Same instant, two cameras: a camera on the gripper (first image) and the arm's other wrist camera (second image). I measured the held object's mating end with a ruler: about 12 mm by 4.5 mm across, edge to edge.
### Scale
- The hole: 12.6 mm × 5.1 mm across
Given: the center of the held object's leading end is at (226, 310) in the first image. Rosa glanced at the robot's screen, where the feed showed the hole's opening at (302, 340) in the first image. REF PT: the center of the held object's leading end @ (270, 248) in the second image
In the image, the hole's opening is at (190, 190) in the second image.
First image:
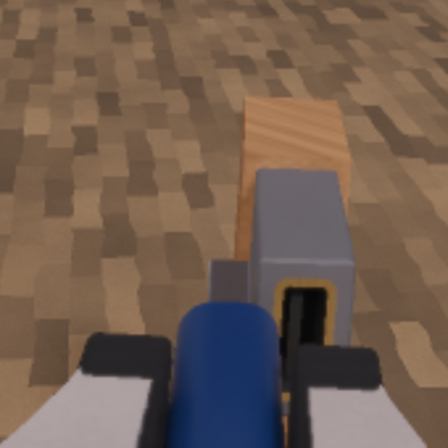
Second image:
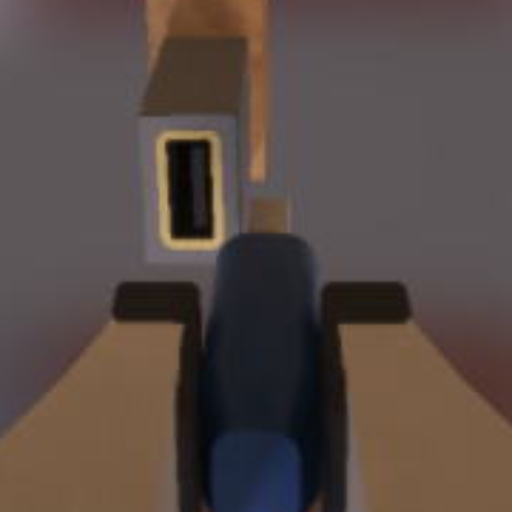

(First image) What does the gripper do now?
Move the held object 0.84 cm to the right and 0.61 cm away from the viewer. Then push it straight in.
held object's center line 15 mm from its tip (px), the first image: (223, 392)
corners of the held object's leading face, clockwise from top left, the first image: (210, 258), (250, 259), (242, 363), (201, 361)
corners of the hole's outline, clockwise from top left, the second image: (164, 138), (211, 138), (215, 240), (170, 240)
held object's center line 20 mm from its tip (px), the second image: (264, 340)
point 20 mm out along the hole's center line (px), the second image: (173, 276)
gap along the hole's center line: 0.39 cm
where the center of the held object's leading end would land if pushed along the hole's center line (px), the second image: (271, 232)
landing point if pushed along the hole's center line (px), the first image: (226, 293)
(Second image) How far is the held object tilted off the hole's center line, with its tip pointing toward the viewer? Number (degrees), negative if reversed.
-1
